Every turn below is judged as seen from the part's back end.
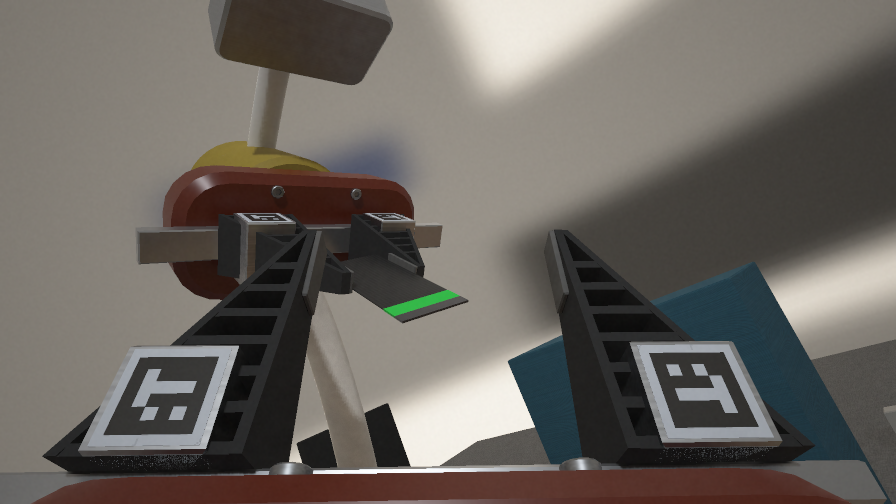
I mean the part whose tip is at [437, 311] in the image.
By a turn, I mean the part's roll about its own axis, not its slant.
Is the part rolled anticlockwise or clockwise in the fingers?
Clockwise

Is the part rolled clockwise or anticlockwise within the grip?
Clockwise
